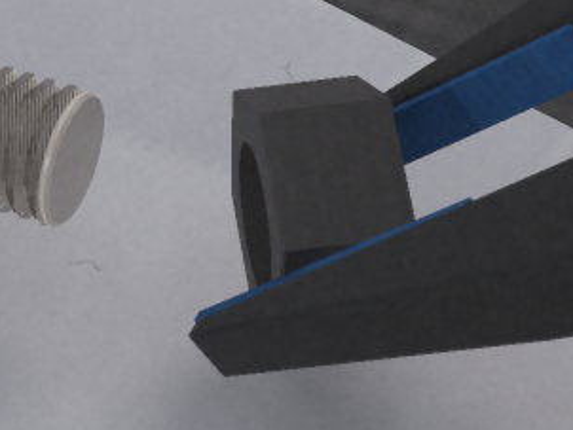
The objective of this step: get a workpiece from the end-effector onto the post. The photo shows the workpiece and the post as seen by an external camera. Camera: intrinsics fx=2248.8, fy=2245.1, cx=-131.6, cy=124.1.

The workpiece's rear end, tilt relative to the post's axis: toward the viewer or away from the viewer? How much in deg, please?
away, 23°

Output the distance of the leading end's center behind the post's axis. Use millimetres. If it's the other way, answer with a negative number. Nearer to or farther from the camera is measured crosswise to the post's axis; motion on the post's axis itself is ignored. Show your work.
Leading end at (254, 219), post at (77, 160)
Gap along the axis ≈ 20.6 mm
Pushed straight on, it lands at (77, 166)
Its miss has a component of 2.0 px away from the viewer
Scale that way ≈ 2.86 px/mm
Offset = 2.0 / 2.86 = 0.7 mm
=> 0.7

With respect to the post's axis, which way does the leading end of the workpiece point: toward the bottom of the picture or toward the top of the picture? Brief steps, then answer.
Leading end at (254, 219)
10 mm back along its center line: (348, 208)
If it were straight, that would be at (345, 247)
The difference has a component of 38.2 px toward the top of the picture
At about 9.51 px/mm, that's 38.2 / 9.51 = 4.0 mm
Its rear end leans asin(4.0 / 10) = 24° that way, so its leading end points toward the bottom of the picture
=> down

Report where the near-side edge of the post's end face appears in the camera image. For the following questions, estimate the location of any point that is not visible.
(56, 154)

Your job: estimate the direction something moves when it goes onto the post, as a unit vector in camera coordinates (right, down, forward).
[-0.88, -0.27, 0.40]

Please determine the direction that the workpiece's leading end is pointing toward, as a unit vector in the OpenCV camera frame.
[-0.99, 0.12, 0.01]

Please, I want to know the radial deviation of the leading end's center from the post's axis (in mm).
0.9 mm
